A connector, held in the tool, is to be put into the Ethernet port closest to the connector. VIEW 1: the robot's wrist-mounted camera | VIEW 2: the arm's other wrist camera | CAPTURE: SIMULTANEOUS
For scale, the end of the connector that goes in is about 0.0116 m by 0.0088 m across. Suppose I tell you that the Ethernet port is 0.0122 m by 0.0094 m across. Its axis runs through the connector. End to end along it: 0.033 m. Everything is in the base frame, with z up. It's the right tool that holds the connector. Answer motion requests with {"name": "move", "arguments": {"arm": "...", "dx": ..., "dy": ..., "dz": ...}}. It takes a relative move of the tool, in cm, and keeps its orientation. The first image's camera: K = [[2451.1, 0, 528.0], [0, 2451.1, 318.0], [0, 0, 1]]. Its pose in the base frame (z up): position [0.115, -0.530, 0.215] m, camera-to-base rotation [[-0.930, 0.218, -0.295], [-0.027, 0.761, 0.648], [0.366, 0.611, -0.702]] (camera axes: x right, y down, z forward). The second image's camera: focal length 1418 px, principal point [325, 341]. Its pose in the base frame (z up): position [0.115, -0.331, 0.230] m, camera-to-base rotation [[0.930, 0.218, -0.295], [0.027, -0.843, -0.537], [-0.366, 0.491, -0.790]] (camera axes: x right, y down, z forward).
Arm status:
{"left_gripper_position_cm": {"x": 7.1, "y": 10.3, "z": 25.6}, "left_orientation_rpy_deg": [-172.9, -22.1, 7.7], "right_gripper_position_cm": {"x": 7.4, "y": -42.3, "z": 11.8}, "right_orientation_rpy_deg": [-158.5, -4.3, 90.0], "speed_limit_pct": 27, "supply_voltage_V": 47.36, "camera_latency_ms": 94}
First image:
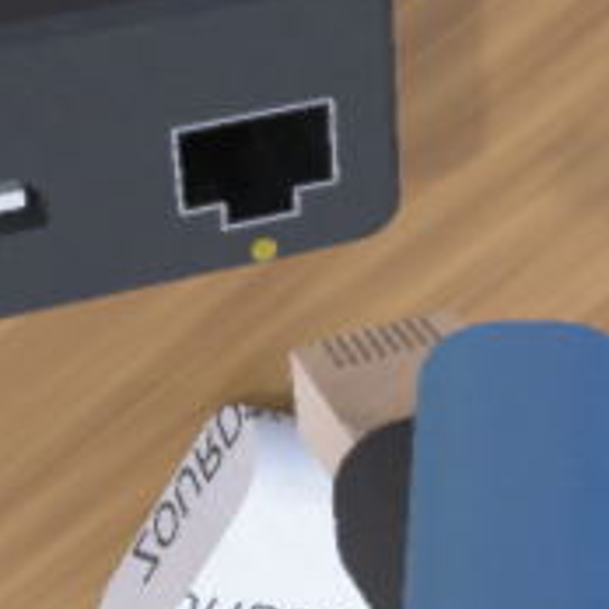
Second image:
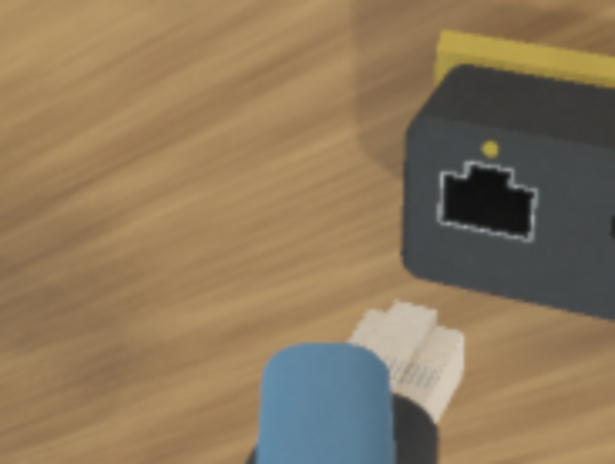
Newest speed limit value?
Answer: 27%
